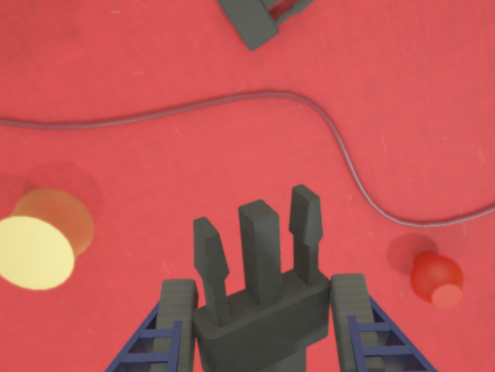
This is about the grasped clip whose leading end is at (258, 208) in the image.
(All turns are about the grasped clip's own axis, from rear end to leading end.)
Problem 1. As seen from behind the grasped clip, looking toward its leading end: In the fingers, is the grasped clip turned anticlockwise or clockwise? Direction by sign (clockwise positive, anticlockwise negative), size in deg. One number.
+28
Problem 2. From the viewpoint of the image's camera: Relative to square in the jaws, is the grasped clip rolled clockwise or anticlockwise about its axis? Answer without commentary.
anticlockwise
